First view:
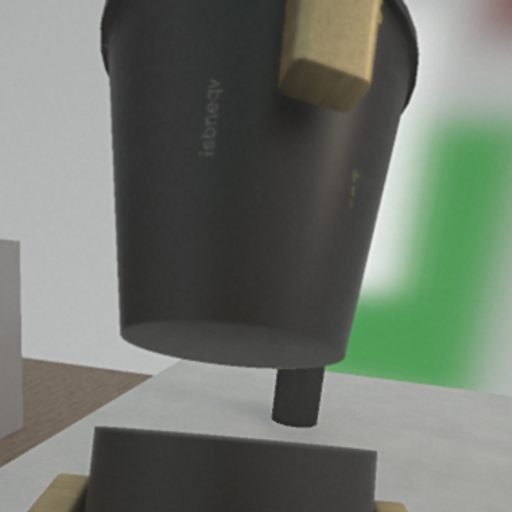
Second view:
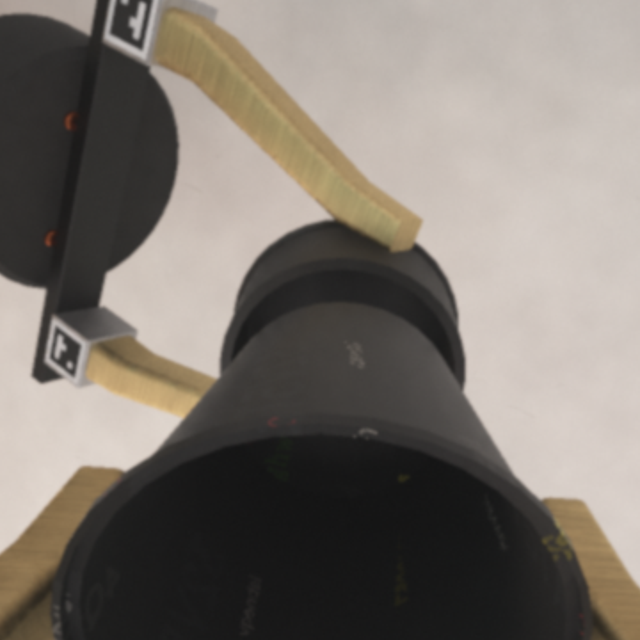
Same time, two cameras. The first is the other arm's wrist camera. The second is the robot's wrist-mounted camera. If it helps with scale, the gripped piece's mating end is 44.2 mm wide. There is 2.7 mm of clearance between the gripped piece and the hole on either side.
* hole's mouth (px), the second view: (343, 376)

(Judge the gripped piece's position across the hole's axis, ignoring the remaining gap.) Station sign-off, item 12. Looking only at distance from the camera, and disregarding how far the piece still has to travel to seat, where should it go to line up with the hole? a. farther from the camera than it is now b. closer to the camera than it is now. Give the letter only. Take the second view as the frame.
a

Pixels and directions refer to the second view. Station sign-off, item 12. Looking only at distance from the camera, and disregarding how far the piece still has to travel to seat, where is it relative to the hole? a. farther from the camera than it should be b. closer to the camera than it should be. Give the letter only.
b

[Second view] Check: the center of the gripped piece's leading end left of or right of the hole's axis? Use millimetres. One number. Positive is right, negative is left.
0.1
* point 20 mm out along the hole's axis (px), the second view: (340, 424)
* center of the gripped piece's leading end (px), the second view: (341, 407)
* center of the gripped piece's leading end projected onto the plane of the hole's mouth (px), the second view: (344, 367)
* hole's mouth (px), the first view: (237, 439)
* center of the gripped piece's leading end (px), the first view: (233, 349)
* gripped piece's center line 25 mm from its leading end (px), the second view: (335, 485)
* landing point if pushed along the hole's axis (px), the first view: (225, 438)
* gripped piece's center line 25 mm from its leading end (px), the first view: (245, 228)

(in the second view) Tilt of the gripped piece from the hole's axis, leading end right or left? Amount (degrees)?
0.2° right

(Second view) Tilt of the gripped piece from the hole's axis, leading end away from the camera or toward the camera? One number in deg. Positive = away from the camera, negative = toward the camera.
-0.1
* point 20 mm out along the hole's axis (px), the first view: (246, 340)
